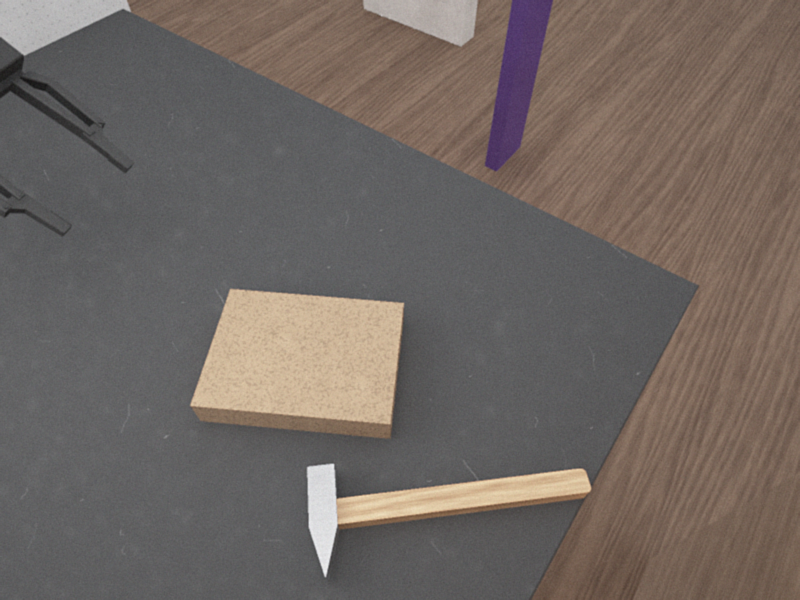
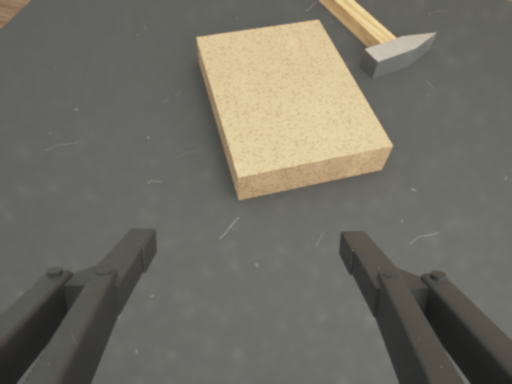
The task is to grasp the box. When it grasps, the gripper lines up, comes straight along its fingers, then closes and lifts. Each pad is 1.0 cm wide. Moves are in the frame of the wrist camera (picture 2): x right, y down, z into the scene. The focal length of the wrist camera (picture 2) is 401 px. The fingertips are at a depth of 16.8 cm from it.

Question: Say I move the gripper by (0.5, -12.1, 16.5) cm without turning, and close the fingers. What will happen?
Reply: The fingers miss it, and close on air.
